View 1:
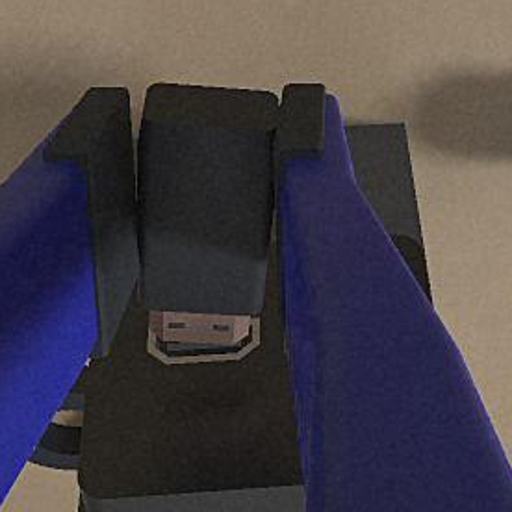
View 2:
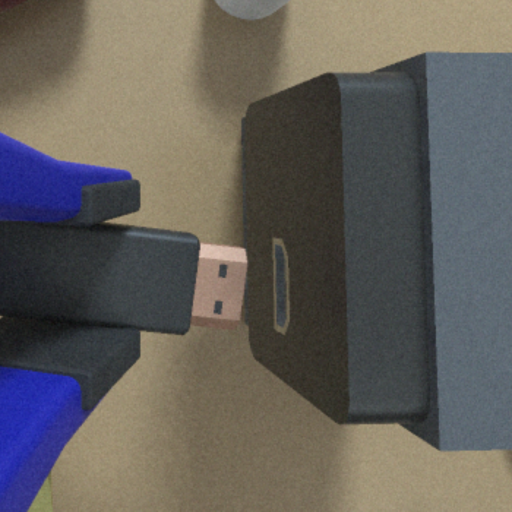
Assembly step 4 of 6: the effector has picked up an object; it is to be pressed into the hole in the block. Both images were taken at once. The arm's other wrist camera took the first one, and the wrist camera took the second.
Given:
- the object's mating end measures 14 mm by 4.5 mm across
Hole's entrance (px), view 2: [281, 286]

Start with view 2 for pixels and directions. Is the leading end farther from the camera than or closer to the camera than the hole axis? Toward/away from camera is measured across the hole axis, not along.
Closer

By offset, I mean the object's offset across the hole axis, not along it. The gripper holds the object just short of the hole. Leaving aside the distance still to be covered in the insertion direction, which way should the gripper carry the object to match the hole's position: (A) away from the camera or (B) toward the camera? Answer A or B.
A
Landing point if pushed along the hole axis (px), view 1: [204, 367]

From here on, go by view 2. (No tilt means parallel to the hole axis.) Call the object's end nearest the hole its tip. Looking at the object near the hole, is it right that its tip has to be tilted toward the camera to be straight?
Yes

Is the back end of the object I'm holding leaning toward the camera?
Yes.
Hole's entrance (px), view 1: [203, 341]
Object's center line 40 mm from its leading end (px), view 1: [210, 141]
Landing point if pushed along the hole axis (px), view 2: [291, 288]
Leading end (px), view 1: [199, 330]

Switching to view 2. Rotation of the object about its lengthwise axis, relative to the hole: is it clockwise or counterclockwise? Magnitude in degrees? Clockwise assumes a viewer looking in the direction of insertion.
Clockwise, 3°
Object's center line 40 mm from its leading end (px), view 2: [8, 262]
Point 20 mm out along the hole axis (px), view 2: [171, 287]
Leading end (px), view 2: [240, 289]
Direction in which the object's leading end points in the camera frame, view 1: [-0.12, 0.71, 0.69]
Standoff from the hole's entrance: 0.9 cm

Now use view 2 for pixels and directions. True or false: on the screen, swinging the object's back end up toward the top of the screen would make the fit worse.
True

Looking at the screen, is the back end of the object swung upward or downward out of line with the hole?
upward
